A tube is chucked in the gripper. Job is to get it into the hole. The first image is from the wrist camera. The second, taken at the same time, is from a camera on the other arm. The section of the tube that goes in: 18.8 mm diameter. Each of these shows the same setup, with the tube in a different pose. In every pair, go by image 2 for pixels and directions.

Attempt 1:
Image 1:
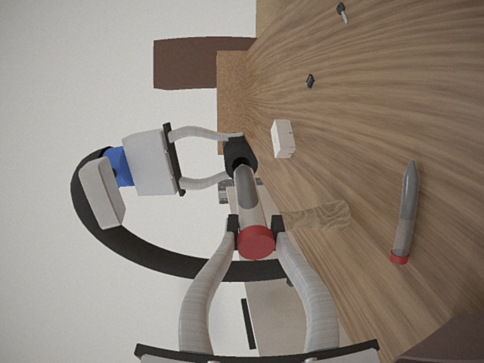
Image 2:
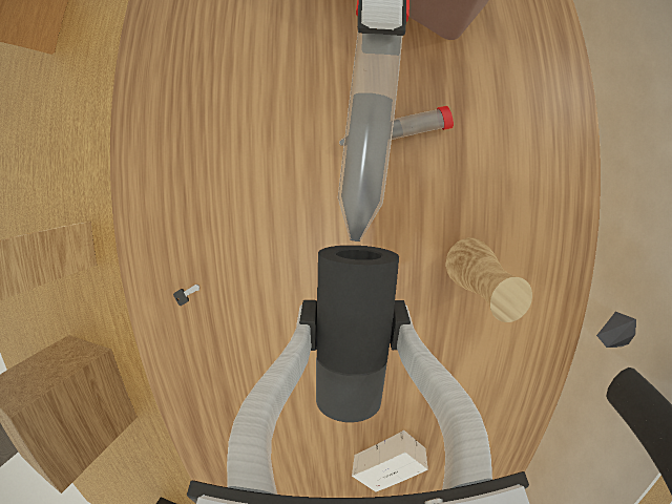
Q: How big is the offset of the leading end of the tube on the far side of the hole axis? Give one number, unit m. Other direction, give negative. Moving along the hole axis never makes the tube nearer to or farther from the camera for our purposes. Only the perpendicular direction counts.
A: 0.0002
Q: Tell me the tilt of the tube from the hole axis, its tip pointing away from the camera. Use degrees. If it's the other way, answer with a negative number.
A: 2
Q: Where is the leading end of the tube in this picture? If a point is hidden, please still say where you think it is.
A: (355, 240)
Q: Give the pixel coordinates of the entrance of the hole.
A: (358, 253)
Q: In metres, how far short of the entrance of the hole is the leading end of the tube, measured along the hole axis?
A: 0.0058 m

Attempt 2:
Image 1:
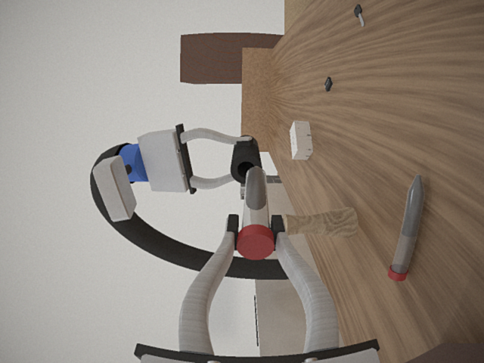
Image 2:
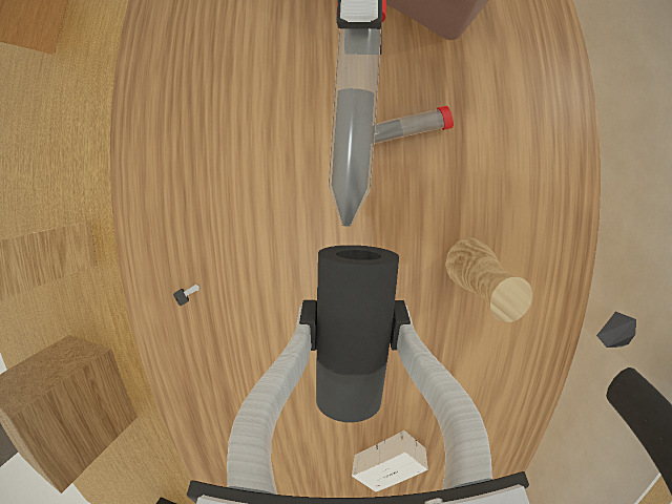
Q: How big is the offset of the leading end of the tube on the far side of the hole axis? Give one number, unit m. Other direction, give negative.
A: 0.0103
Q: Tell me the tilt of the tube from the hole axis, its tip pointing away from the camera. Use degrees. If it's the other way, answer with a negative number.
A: 3
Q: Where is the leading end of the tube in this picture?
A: (346, 225)
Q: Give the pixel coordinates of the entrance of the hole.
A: (358, 253)
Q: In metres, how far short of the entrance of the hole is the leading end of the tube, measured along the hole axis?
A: 0.0104 m

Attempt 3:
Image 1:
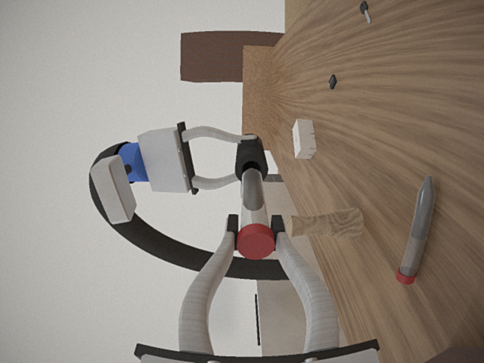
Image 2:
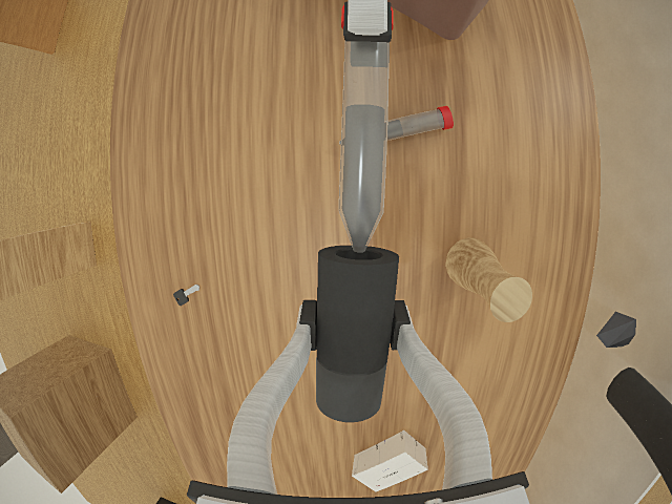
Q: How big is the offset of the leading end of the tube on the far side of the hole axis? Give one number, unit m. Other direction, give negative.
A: 0.0000
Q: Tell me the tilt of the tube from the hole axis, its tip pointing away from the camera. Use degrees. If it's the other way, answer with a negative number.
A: 0
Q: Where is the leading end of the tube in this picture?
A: (358, 251)
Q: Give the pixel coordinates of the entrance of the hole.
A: (358, 253)
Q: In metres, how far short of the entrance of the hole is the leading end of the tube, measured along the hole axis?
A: 0.0011 m

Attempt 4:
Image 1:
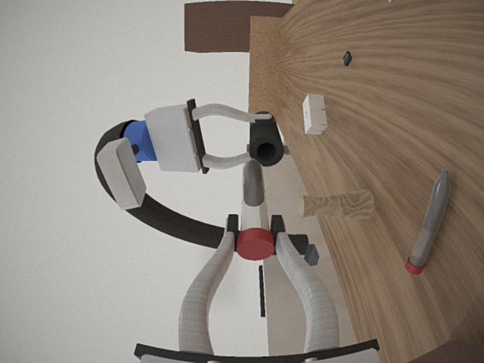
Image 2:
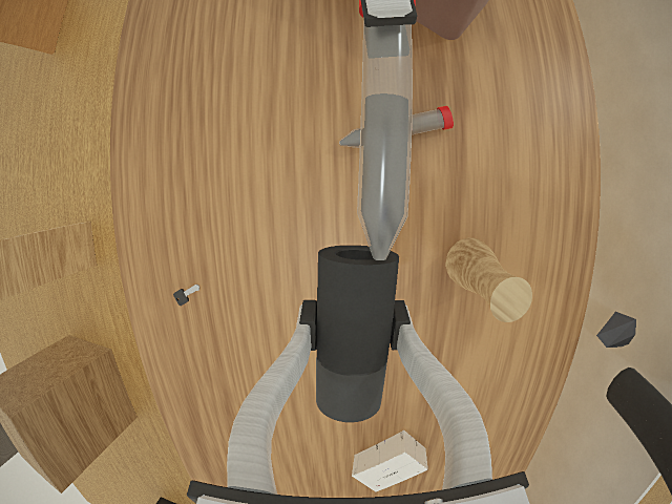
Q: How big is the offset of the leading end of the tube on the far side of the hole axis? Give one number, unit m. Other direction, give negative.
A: -0.0141
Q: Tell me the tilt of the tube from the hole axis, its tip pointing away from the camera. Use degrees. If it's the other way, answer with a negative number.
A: -1
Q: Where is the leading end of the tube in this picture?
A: (379, 259)
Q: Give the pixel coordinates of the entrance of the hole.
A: (358, 253)
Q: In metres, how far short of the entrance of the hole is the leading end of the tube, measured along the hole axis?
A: 0.0019 m

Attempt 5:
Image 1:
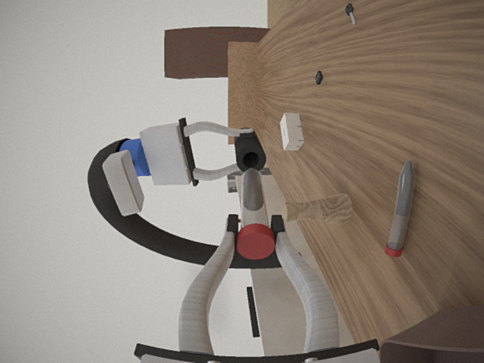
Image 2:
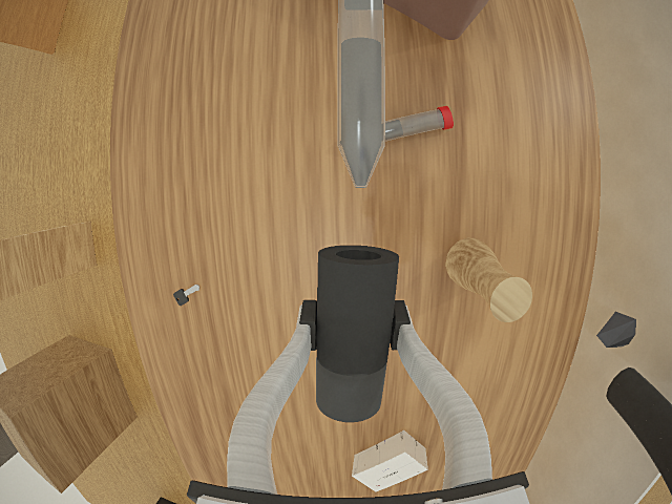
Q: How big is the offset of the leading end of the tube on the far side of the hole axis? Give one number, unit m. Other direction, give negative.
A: -0.0026
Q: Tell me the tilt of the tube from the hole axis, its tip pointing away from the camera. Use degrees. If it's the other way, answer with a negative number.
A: 4
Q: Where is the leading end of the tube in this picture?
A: (360, 187)
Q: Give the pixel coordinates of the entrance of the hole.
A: (358, 253)
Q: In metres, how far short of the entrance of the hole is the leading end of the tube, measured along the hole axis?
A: 0.0280 m
